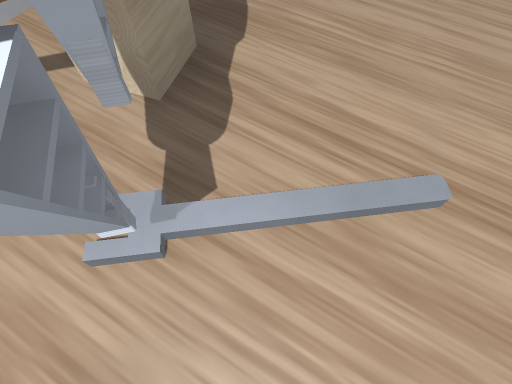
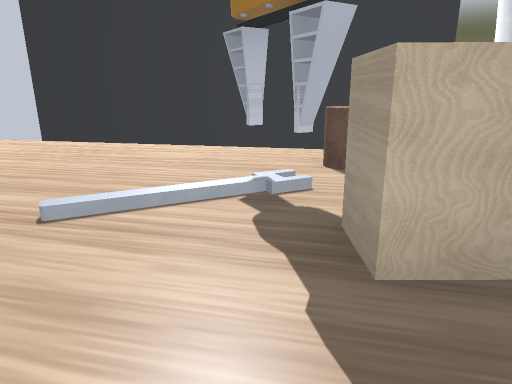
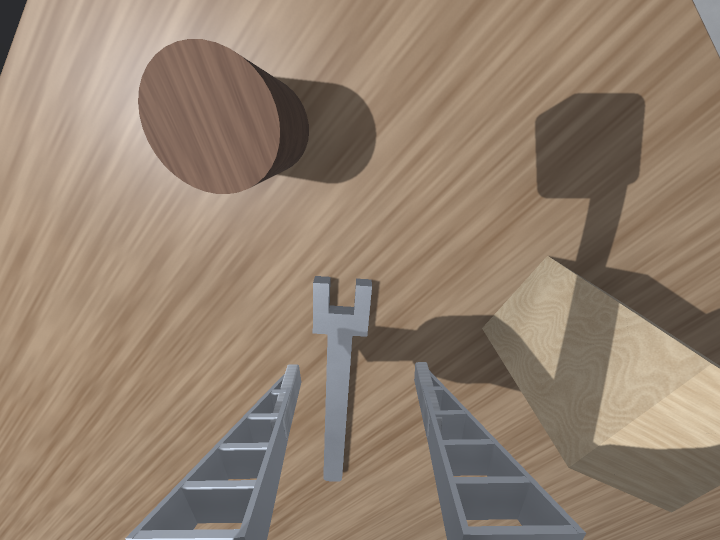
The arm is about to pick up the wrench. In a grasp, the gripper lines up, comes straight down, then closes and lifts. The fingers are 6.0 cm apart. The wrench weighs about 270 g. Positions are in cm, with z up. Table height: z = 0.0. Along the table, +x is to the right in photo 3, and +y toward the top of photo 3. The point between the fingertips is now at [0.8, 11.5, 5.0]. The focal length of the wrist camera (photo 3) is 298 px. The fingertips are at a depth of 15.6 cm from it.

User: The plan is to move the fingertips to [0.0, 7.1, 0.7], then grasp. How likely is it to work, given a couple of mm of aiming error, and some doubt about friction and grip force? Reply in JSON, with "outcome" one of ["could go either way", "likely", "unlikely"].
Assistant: {"outcome": "could go either way"}
